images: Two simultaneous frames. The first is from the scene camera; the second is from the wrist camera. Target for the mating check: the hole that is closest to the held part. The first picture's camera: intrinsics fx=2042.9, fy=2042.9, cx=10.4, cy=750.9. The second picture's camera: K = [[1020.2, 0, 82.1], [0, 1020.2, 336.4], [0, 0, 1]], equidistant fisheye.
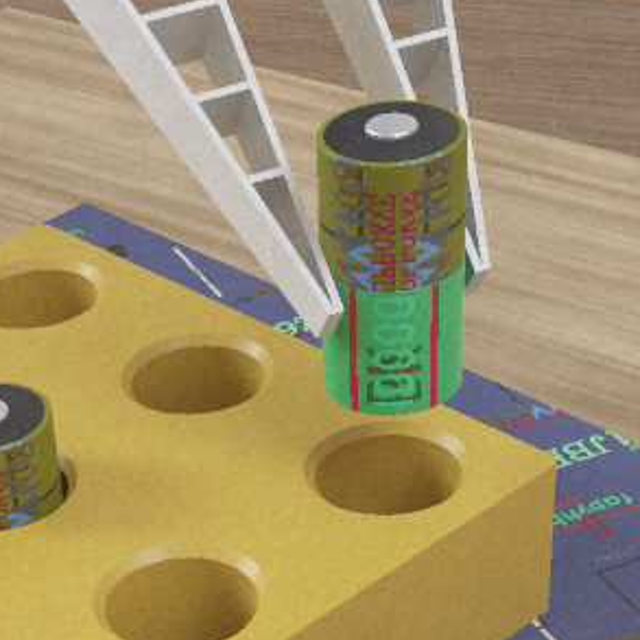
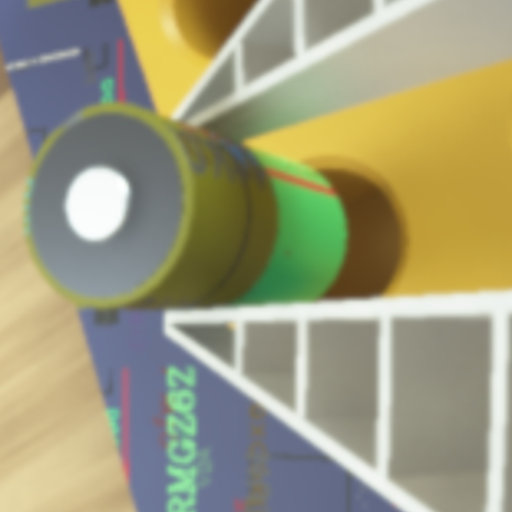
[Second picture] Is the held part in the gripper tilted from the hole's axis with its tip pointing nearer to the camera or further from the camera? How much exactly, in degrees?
0°

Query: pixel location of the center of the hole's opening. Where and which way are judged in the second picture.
[324, 243]

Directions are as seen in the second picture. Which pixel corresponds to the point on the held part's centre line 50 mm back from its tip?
[101, 204]

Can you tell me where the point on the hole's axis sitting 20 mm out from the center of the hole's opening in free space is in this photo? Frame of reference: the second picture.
[278, 233]

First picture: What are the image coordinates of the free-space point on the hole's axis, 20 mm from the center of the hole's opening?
[386, 378]

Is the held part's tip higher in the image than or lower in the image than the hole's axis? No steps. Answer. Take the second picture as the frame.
lower

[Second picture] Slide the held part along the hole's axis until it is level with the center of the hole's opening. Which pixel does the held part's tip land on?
[320, 247]

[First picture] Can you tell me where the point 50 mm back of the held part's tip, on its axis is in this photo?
[391, 130]

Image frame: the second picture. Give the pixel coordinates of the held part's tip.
[274, 237]

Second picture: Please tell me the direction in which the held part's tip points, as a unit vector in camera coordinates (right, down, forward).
[0.59, 0.00, 0.81]

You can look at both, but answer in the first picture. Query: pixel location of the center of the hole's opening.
[387, 466]

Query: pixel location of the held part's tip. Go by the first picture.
[392, 380]

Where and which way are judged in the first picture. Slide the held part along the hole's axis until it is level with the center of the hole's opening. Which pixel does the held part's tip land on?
[392, 467]

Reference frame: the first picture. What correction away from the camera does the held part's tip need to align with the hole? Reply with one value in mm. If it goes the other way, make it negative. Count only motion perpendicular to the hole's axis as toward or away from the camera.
0.4
